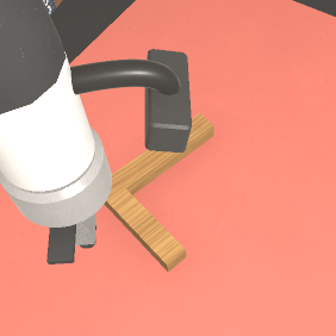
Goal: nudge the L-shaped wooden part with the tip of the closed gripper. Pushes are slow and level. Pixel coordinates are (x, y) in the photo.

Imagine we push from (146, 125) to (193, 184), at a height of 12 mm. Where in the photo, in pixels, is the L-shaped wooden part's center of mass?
(153, 185)

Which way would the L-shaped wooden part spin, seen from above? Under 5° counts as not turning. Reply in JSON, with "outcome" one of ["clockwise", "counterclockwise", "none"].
{"outcome": "clockwise"}
